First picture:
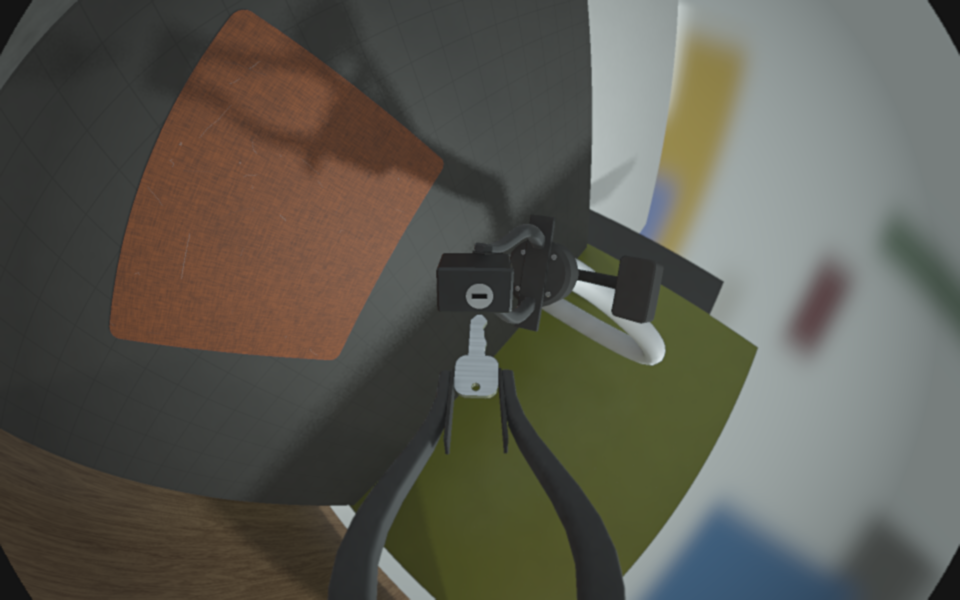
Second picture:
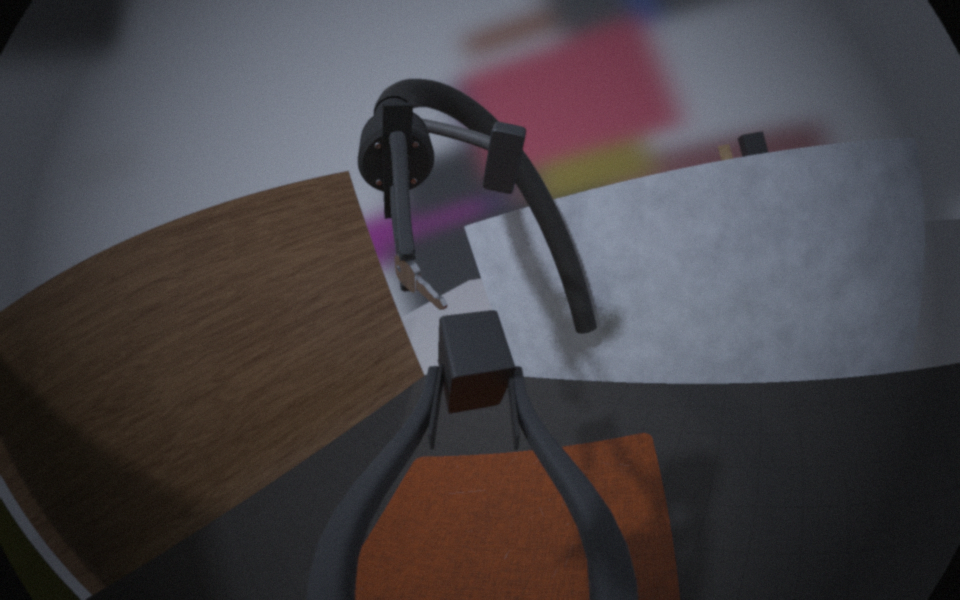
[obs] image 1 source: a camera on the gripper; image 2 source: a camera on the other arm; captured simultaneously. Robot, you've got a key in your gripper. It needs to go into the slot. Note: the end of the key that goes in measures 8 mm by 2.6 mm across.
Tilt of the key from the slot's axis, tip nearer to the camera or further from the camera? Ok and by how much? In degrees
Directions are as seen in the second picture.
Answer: 4° further
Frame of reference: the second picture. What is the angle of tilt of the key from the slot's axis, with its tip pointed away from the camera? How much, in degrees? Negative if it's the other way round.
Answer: 4
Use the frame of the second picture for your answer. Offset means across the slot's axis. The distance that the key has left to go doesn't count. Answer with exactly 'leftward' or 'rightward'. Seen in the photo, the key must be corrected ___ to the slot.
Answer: rightward
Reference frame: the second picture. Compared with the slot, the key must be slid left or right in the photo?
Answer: Right
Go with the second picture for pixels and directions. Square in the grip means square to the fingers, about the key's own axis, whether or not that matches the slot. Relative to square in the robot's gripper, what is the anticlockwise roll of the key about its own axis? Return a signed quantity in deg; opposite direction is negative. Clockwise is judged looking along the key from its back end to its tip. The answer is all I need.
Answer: 1
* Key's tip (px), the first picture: (479, 316)
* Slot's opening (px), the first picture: (479, 296)
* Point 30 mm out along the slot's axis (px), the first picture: (479, 322)
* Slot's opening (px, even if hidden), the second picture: (459, 334)
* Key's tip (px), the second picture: (445, 307)
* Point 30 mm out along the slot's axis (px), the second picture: (448, 285)
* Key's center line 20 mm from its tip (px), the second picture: (420, 284)
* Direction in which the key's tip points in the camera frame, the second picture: [0.70, 0.58, -0.42]
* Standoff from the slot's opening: 17 mm
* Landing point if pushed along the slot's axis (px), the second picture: (451, 335)
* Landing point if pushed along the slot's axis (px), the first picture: (479, 302)
